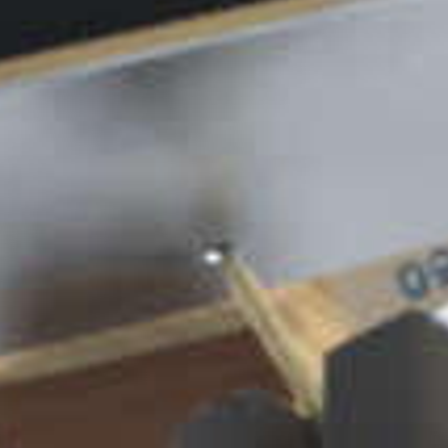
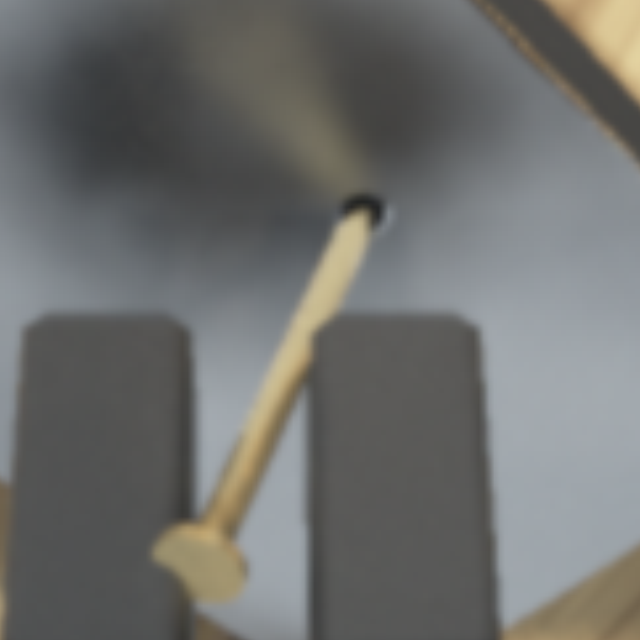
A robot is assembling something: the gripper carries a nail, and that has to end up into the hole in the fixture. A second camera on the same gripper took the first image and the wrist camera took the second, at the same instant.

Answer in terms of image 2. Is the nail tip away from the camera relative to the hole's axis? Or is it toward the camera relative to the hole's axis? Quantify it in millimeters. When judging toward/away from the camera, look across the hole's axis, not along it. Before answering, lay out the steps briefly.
Image 2: tip at (364, 210), hole at (363, 215)
Image 1: tip at (224, 253), hole at (220, 251)
Let g be the gap along the axis, d the offset away from image 2's camera, and s the offset to the right in image 2
s ≈ 0.1 mm
In image 2 it looks -0.4 mm out along the axis: 0.54 g + 0.84 d = -0.4
In image 1 it looks 0.4 mm out along the axis: 0.95 g - 0.21 d + 0.23 s = 0.4
Solving: g = 0.3 mm, d = -0.6 mm
Final answer: toward, 0.6 mm
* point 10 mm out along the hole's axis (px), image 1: (246, 336)
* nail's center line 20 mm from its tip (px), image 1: (314, 398)
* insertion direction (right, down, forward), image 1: [-0.31, -0.84, 0.45]
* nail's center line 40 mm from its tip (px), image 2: (217, 529)
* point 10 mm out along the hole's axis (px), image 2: (370, 281)
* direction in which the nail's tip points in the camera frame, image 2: [0.29, -0.55, 0.78]
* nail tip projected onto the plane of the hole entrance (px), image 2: (363, 209)
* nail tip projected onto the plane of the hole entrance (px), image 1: (224, 251)
